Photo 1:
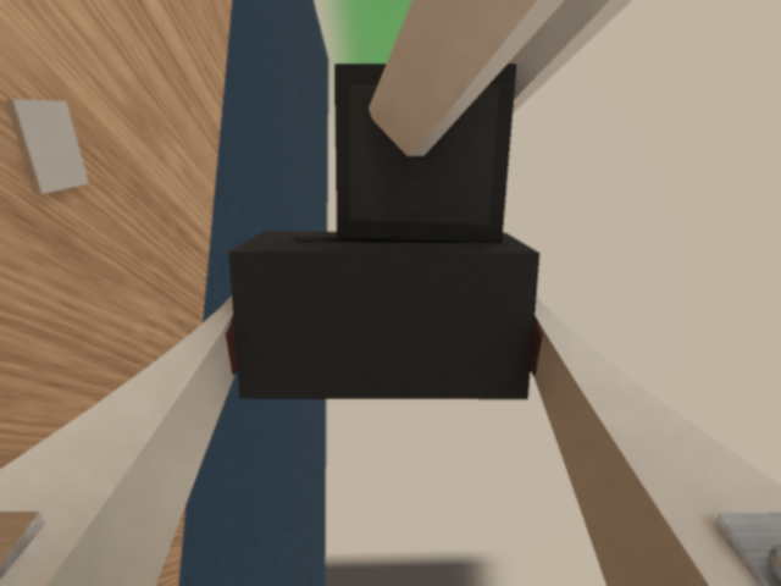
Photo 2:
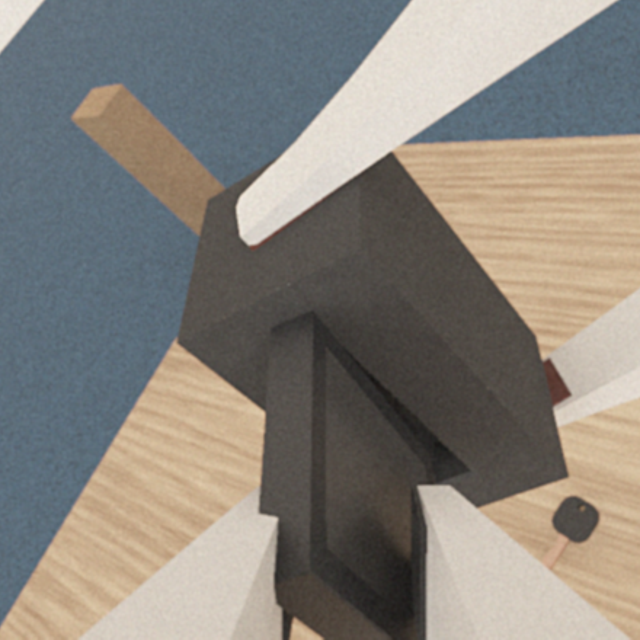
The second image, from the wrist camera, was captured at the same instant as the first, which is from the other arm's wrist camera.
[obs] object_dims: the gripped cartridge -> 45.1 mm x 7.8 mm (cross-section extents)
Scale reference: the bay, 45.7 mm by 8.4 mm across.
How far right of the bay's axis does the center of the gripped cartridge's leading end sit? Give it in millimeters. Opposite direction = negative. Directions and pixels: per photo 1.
12.0
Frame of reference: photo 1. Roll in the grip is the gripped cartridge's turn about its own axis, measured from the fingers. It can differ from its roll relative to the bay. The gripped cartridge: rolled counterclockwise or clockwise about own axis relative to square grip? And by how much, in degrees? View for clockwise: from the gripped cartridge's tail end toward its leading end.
Counterclockwise, 28.4°
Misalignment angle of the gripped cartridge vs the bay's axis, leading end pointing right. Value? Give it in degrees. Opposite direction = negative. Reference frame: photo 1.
-0.7
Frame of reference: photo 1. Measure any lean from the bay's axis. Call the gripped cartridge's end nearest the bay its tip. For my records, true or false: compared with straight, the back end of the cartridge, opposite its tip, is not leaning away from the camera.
True
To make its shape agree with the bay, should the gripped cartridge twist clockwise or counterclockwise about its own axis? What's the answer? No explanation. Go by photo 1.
Counterclockwise
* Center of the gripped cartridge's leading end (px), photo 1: x=418, y=237
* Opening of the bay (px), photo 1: x=375, y=239
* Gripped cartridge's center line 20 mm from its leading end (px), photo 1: x=421, y=164
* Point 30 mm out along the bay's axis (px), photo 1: x=375, y=127
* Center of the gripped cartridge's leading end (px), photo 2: x=358, y=396
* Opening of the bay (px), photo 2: x=394, y=426
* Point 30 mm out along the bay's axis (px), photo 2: x=401, y=581
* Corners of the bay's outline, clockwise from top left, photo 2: x=301, y=370, x=341, y=351, x=472, y=474, x=436, y=487
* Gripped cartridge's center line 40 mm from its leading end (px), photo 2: x=368, y=618
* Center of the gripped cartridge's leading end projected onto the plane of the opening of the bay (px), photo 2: x=358, y=393
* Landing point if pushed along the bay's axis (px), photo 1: x=418, y=240
